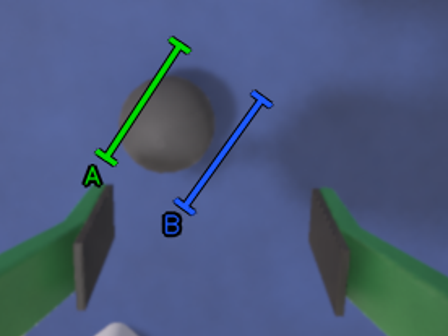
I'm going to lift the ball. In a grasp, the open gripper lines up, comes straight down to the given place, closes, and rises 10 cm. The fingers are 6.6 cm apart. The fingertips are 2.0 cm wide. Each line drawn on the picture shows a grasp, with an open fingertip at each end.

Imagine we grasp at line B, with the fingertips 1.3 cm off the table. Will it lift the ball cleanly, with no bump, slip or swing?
No.
